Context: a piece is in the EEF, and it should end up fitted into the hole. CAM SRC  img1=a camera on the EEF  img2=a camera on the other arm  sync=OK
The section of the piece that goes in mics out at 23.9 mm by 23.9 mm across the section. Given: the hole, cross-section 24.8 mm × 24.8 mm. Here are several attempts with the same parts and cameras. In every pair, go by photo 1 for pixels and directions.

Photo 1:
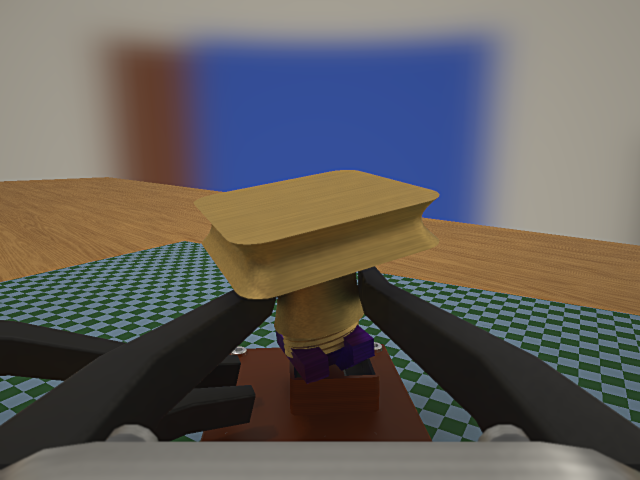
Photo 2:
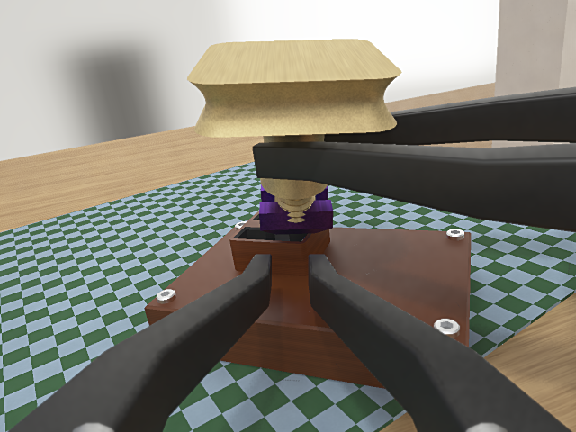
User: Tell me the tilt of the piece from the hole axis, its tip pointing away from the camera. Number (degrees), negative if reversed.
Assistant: 8.9
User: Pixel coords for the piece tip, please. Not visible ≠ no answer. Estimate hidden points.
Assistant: (325, 362)
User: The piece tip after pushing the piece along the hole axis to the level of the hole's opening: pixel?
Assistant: (325, 367)

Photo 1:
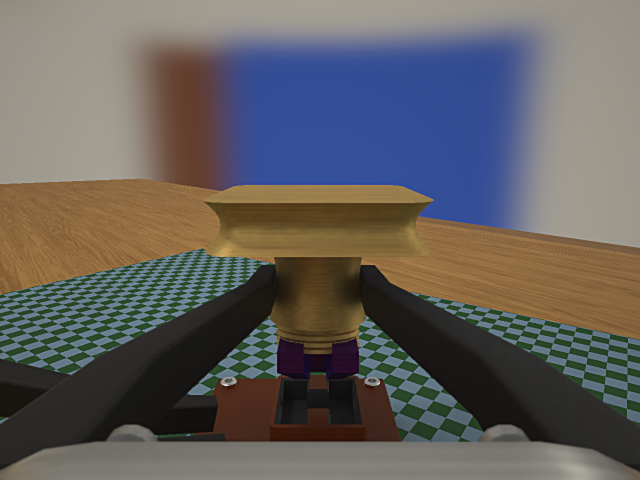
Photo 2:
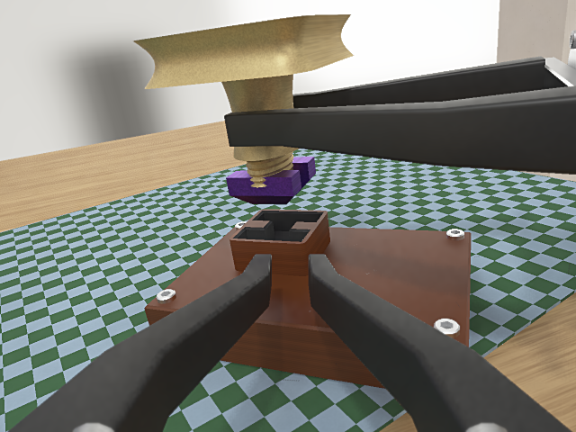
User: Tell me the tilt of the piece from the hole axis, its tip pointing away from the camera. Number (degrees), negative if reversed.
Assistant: 0.0
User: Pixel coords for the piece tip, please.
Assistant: (318, 368)
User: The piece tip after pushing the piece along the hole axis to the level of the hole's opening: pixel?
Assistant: (318, 398)

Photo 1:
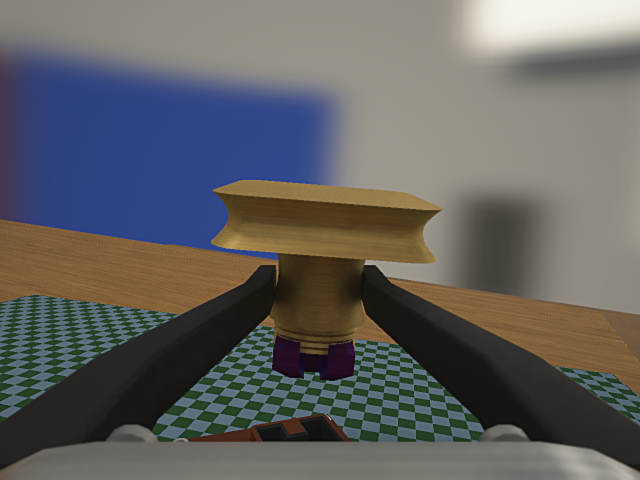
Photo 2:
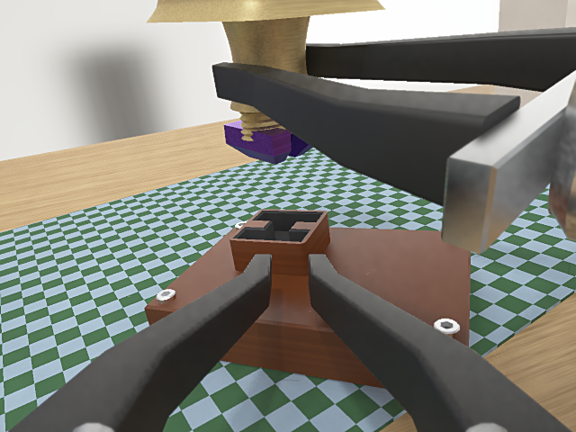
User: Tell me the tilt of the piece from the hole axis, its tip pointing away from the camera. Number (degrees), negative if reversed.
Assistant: 5.6
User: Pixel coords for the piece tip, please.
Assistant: (312, 368)
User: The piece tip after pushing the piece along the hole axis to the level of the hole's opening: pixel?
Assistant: (306, 445)

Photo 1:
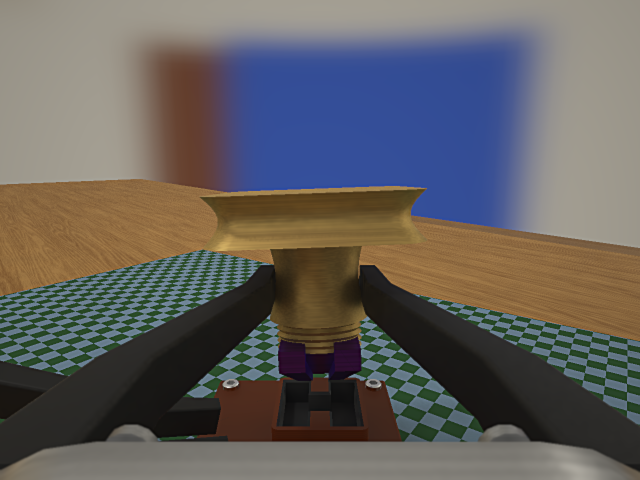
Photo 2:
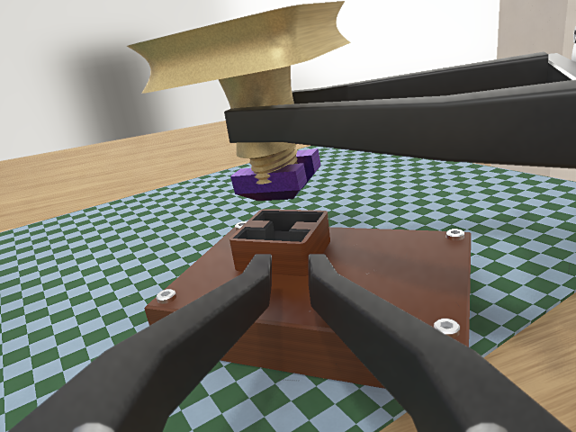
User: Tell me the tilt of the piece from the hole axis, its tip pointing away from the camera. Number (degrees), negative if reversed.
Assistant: -3.9
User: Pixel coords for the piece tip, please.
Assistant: (320, 370)
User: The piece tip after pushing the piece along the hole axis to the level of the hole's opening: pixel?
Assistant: (320, 405)

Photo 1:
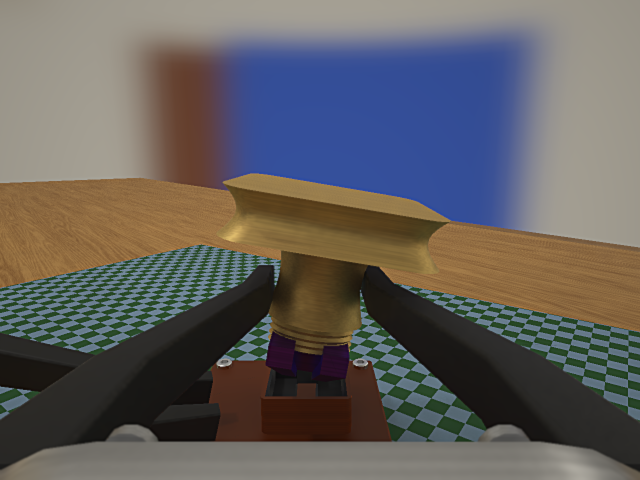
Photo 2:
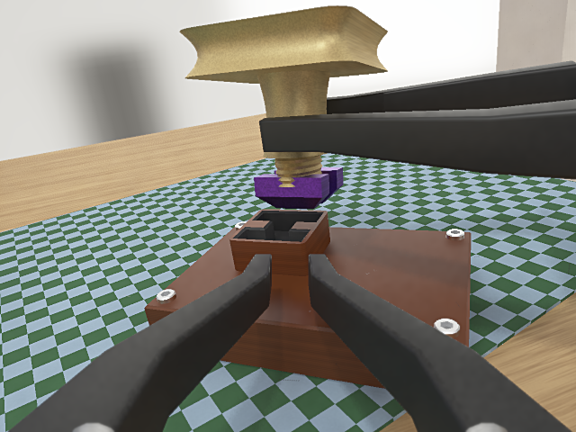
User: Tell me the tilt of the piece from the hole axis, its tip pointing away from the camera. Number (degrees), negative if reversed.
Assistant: 0.5
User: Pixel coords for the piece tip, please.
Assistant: (304, 367)
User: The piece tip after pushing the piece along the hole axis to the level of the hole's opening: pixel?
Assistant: (305, 390)
